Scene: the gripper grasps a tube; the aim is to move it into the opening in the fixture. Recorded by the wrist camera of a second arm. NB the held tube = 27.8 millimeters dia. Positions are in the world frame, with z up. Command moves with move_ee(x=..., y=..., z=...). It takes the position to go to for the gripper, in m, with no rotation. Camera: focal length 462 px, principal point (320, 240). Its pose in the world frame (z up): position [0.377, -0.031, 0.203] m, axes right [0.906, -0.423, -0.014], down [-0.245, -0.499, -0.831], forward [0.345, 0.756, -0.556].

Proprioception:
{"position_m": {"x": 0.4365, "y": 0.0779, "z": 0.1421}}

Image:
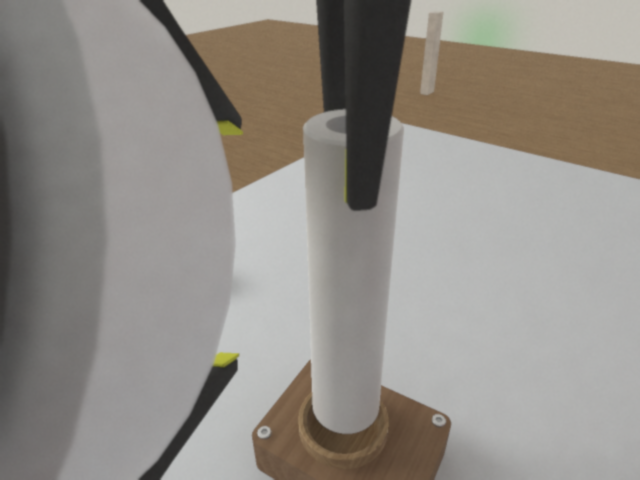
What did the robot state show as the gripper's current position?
{"x": 0.4365, "y": 0.0779, "z": 0.1421}

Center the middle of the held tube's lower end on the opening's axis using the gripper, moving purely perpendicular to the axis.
move_ee(x=0.4360, y=0.0787, z=0.1421)
